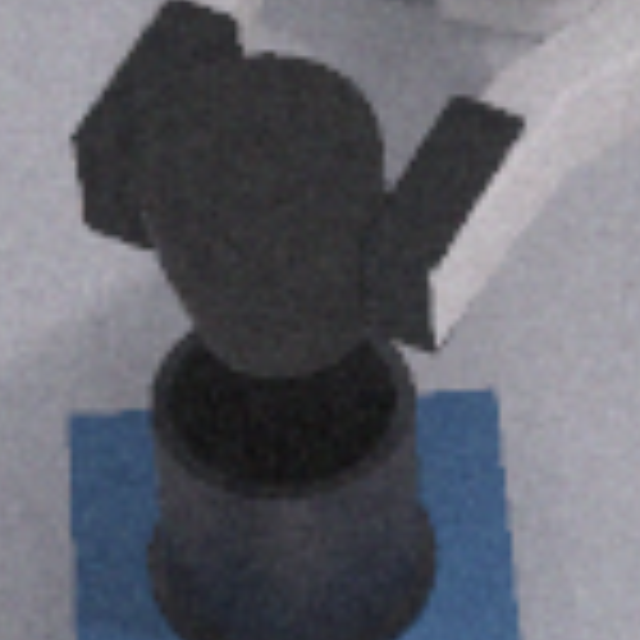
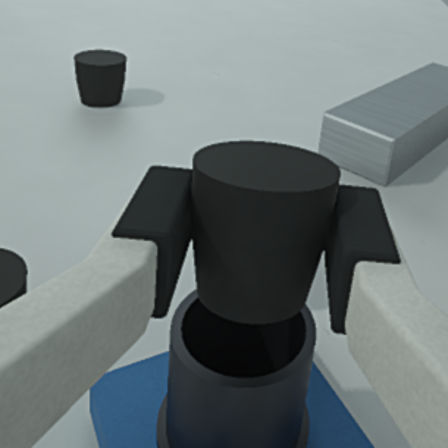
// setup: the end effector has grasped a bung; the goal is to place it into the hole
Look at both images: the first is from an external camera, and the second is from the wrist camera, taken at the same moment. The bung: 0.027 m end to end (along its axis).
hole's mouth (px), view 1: (282, 398)
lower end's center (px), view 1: (286, 296)
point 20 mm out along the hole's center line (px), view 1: (274, 278)
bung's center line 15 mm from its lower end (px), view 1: (269, 219)
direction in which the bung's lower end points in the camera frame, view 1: [0.10, 0.41, 0.91]
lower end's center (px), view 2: (252, 289)
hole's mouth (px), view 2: (244, 325)
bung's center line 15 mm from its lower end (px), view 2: (261, 220)
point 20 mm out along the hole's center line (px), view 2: (253, 248)
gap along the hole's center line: 13.0 mm
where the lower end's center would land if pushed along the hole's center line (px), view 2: (247, 339)
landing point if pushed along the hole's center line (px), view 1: (291, 374)
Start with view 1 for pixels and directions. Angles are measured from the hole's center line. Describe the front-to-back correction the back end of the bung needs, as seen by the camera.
Leaning away from the camera
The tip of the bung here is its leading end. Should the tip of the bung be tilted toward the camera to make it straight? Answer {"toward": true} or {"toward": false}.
{"toward": true}
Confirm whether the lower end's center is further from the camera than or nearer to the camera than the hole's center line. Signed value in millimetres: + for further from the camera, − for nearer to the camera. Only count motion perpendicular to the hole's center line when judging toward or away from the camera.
3.7
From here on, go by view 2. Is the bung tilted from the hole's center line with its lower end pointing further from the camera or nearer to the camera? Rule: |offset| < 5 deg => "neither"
nearer
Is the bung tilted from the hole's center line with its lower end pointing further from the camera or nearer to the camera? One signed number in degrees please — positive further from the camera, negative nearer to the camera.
-9
